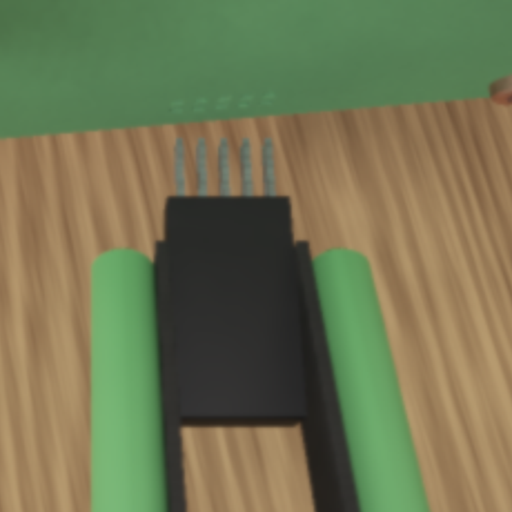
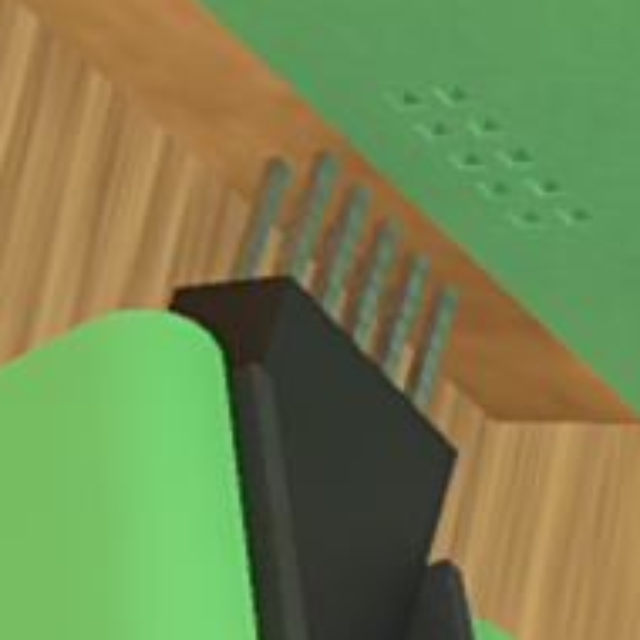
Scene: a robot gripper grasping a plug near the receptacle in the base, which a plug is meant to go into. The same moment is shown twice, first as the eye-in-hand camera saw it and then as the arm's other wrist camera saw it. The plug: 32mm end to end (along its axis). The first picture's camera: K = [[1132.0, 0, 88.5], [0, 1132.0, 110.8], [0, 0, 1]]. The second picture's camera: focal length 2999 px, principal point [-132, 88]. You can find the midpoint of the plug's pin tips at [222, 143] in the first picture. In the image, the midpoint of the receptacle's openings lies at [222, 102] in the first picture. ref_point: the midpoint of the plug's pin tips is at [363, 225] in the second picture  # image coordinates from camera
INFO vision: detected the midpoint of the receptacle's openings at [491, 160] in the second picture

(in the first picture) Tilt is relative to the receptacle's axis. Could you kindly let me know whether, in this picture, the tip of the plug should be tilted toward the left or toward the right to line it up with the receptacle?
The tip should be tilted toward the left.

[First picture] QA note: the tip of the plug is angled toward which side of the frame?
Right

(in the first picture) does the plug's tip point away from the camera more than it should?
yes

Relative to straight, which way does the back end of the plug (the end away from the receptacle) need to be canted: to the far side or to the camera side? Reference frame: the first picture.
Far side

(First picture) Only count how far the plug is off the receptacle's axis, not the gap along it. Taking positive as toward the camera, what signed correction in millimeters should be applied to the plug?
+6.1 mm

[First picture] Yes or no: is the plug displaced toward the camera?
No
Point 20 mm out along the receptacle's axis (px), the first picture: [247, 280]
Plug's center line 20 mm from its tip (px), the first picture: [230, 314]
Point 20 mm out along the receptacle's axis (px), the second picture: [370, 585]
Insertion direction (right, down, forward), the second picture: [0.33, -0.85, 0.41]
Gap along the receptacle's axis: 2.8 mm
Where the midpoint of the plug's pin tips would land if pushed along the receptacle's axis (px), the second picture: [379, 171]
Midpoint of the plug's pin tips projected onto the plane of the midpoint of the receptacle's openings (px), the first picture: [219, 120]

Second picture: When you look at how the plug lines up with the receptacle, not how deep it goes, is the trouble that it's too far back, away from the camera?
Yes

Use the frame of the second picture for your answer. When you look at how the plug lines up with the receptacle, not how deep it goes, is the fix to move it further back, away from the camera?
No
